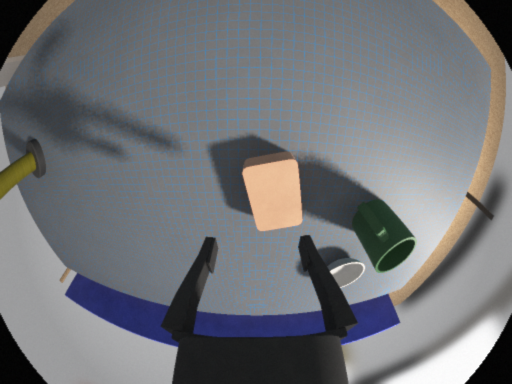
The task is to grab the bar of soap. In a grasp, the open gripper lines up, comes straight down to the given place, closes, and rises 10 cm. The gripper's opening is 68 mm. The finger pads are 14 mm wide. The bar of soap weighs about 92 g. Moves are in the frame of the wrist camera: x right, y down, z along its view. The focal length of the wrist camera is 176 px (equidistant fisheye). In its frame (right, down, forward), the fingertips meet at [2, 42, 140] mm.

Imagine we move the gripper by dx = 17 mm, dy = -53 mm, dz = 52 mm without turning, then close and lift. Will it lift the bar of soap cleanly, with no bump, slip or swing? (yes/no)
yes

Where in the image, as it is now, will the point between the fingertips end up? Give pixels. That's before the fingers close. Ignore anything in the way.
[273, 181]

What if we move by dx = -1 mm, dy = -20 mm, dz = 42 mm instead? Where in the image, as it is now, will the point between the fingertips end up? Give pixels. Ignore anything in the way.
[256, 213]

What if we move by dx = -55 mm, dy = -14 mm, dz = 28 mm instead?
[201, 219]

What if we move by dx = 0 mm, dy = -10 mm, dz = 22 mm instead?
[257, 226]
